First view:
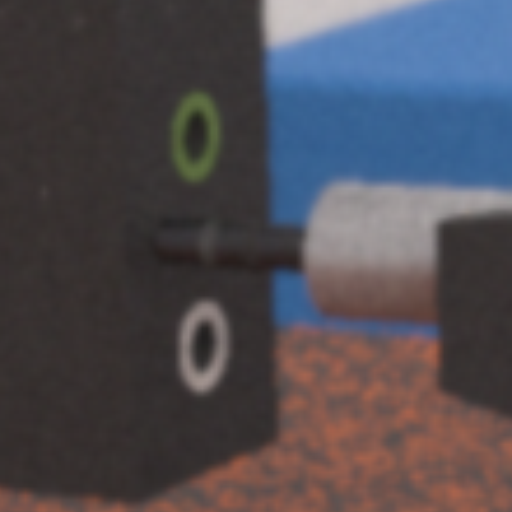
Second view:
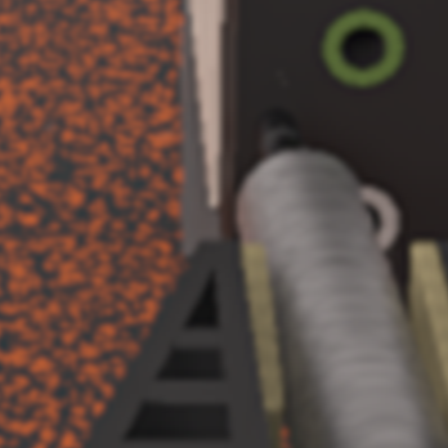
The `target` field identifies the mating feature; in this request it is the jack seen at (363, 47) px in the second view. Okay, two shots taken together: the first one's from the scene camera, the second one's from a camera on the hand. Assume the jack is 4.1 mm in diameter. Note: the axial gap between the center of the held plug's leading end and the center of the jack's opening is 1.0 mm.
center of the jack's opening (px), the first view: x=195, y=137
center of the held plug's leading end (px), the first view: x=159, y=241
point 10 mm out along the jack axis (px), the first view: x=315, y=144
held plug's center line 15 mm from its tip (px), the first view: x=347, y=252
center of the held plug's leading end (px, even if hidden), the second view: x=275, y=124
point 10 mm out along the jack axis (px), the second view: x=379, y=102
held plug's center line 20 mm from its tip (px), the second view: x=312, y=250
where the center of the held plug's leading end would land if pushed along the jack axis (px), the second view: x=274, y=119
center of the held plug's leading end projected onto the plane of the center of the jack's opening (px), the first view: x=148, y=240
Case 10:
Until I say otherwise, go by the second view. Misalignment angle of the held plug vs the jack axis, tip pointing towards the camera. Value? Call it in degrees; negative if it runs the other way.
1
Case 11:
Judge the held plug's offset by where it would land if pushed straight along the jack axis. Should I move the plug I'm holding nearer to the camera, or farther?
I should move it nearer.
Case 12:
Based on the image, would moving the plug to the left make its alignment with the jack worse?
Yes
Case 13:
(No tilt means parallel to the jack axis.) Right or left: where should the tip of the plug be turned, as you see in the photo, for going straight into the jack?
right
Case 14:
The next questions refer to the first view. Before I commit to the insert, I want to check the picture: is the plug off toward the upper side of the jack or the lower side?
It's off toward the lower side in the picture.
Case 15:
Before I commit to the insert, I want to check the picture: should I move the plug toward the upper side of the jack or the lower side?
Move it toward the upper side in the picture.
